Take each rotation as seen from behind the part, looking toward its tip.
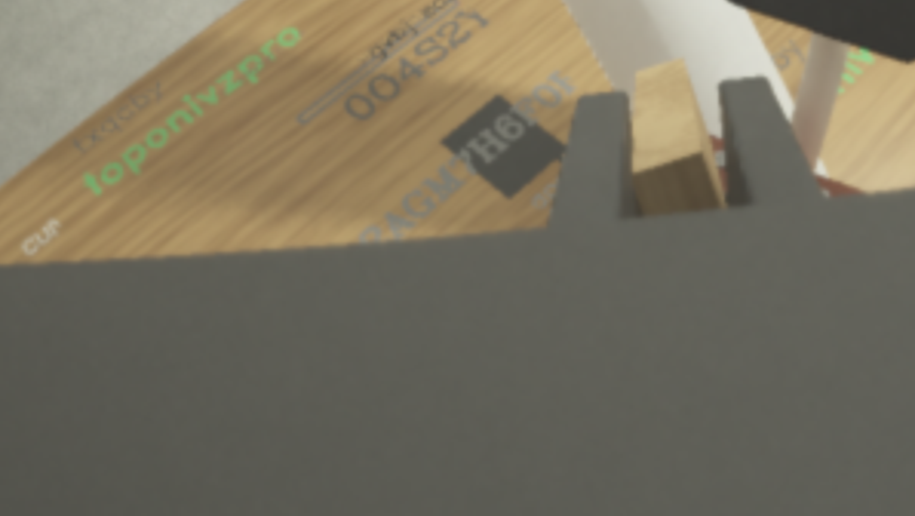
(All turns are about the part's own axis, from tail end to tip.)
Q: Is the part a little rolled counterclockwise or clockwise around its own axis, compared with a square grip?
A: Counterclockwise

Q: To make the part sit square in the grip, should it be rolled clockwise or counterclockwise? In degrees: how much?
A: Clockwise, 12.3°
